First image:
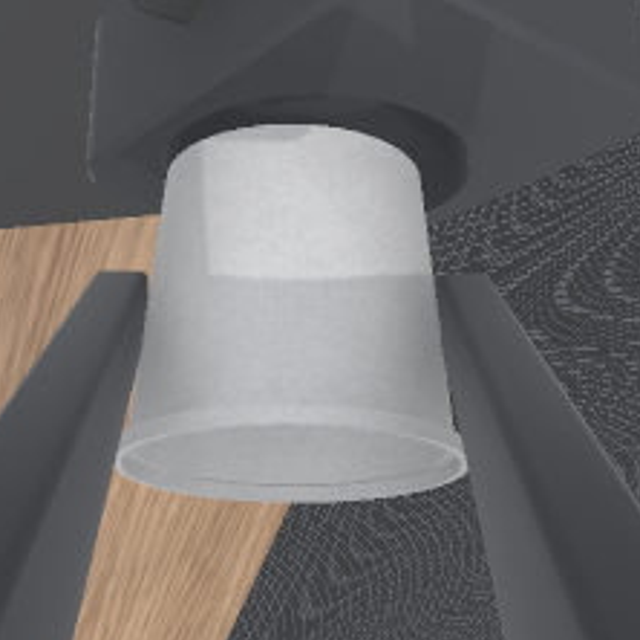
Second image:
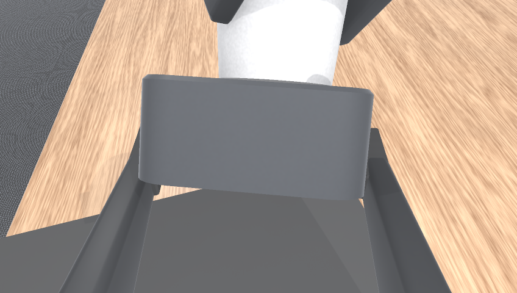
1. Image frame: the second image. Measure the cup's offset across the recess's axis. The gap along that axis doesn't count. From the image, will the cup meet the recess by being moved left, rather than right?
Yes
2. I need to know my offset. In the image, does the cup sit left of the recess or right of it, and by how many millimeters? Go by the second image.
Right of it, 2.2 mm
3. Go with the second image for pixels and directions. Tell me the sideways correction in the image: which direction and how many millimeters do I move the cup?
Left, 2.2 mm
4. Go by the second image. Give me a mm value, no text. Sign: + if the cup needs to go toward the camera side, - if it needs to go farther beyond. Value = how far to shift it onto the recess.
2.1
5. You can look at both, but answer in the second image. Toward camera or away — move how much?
2.1 mm toward the camera.
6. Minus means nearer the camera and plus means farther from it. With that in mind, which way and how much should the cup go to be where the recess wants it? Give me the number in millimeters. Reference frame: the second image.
-2.1 mm
